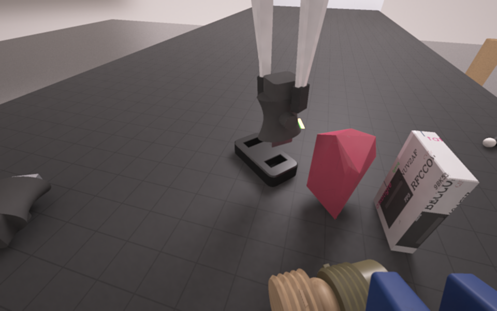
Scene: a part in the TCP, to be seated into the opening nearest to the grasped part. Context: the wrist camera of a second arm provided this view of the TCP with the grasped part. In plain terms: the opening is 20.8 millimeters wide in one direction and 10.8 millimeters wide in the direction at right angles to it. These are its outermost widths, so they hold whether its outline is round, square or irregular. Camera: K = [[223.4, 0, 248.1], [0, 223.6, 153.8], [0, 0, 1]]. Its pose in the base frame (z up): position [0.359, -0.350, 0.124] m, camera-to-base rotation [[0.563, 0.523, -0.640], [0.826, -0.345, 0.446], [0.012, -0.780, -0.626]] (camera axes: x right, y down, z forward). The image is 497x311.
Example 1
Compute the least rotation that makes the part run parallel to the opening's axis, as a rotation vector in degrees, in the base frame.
[-2, 2, 0]
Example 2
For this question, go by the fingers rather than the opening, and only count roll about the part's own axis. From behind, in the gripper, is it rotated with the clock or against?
with
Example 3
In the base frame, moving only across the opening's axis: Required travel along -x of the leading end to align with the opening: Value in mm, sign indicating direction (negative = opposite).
4
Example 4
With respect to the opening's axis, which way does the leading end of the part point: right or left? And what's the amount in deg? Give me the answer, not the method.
right, 3 degrees
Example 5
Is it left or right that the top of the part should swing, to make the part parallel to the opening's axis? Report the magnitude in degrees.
right, 3 degrees
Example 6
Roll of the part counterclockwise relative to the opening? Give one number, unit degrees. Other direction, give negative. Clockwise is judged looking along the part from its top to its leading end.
-12
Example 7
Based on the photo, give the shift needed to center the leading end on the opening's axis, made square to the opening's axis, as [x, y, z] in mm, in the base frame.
[-3.7, 2.0, 0.0]
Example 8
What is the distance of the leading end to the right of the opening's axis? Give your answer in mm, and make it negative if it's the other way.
1
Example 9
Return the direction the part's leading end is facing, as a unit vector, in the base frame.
[0.04, 0.04, -1.00]
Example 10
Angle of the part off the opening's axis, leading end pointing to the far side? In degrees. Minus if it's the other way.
0
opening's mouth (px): (275, 160)
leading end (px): (279, 141)
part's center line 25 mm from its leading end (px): (280, 117)
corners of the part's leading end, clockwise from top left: (267, 141), (286, 136), (291, 142), (272, 147)
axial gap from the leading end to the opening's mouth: 26 mm
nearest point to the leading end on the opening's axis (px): (278, 139)
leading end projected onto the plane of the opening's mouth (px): (276, 163)
